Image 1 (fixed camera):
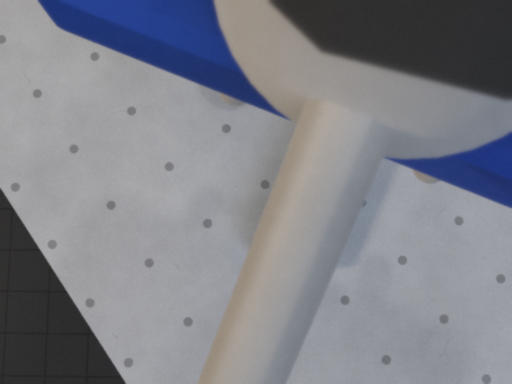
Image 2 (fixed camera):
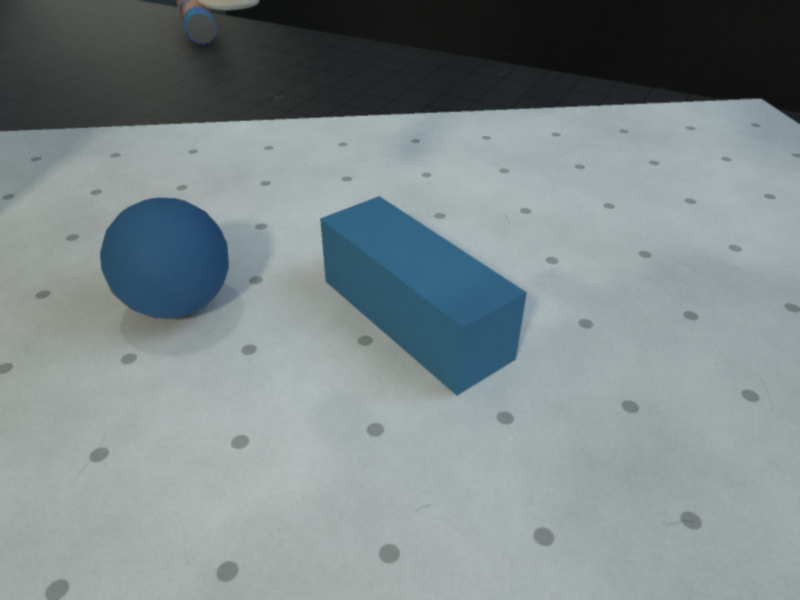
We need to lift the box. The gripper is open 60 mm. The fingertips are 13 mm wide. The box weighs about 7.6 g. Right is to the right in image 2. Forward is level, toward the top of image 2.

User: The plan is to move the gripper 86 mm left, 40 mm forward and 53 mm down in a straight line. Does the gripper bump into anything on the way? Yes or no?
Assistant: No
